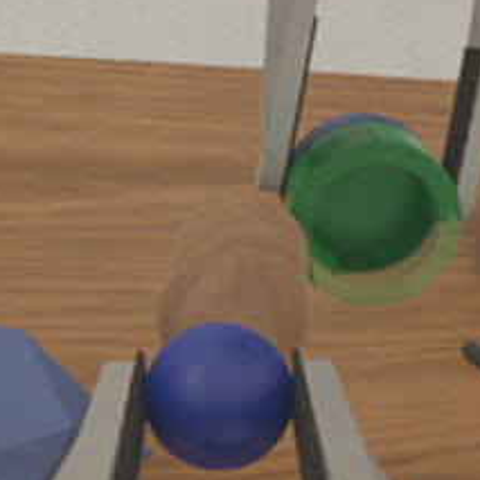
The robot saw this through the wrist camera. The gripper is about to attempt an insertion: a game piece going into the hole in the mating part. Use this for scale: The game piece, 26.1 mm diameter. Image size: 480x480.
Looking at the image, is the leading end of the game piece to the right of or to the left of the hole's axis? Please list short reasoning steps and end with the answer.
Leading end at [241, 251], hole at [376, 226]
Gap along the axis ≈ 2.3 mm
Pushed straight in, it lands at [241, 247]
Its miss has a component of 136.0 px left
Scale that way ≈ 5.01 px/mm
Offset = 136.0 / 5.01 = 27.1 mm
So: left
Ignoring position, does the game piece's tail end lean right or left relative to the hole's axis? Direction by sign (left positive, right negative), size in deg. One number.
8
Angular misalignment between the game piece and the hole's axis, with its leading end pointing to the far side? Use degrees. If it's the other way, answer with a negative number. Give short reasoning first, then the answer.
Leading end at [241, 251]
50 mm back along its center line: [216, 411]
If it were straight, that would be at [251, 376]
The difference has a component of 28.1 px to the far side
At about 5.74 px/mm, that's 28.1 / 5.74 = 4.9 mm
Its tail end leans asin(4.9 / 50) = 6° that way, so its leading end points to the near side
So: -6
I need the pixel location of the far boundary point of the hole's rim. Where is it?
[390, 284]
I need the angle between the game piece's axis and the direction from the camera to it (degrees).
30°
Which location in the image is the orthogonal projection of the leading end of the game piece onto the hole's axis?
[378, 230]
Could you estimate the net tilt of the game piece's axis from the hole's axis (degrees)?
10°
